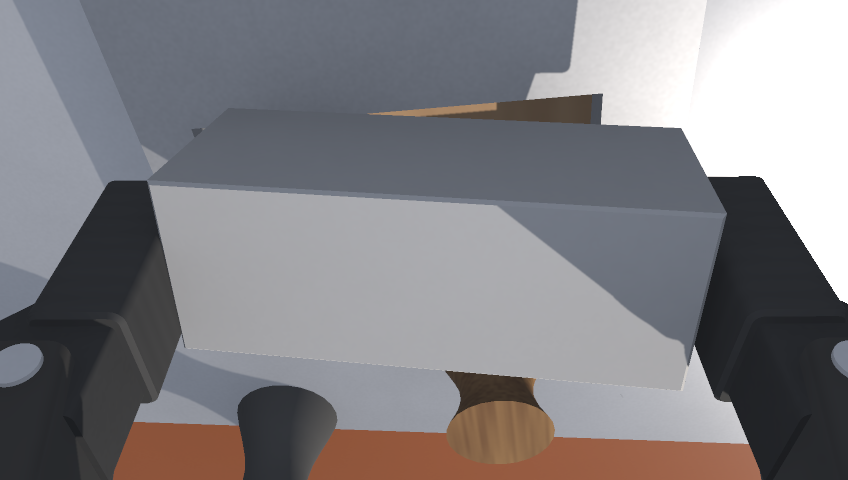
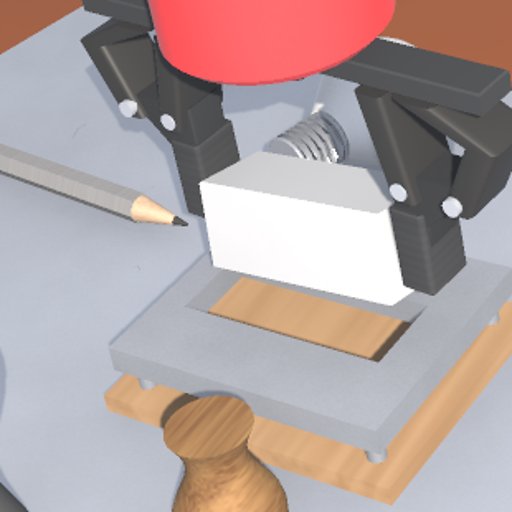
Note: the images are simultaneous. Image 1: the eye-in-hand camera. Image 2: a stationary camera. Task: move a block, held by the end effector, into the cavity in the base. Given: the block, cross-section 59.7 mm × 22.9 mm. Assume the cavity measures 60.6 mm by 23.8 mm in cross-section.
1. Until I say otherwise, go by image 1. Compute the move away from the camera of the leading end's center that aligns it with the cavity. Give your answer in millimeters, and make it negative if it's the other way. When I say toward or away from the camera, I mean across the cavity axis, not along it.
5.0
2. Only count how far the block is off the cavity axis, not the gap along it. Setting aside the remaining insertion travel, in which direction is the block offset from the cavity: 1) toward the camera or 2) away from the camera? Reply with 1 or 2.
1
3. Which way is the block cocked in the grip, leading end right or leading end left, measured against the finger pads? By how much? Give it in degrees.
right, 7 degrees
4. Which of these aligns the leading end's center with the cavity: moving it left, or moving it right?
left
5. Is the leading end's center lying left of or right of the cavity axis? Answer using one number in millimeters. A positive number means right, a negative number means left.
6.4
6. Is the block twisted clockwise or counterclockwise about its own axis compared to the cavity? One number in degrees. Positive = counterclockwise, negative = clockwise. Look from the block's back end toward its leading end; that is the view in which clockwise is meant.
-5
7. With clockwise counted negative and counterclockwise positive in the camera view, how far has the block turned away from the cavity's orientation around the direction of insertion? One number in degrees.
-5°
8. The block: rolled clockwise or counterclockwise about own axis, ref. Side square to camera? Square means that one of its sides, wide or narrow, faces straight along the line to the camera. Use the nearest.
counterclockwise
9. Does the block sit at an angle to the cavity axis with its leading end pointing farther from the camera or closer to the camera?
farther
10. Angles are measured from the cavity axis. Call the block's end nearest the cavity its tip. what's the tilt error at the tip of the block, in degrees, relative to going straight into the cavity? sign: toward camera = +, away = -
-10°
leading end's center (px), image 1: (445, 194)
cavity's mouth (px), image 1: (402, 178)
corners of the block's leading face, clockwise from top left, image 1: (229, 107), (680, 126), (650, 278), (250, 250)
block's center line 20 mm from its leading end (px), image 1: (427, 271)
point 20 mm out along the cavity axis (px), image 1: (397, 263)
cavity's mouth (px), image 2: (304, 306)
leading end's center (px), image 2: (328, 268)
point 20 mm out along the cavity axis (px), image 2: (291, 242)
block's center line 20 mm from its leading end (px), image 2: (317, 195)
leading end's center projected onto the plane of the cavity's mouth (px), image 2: (335, 302)
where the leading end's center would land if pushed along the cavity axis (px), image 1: (444, 152)
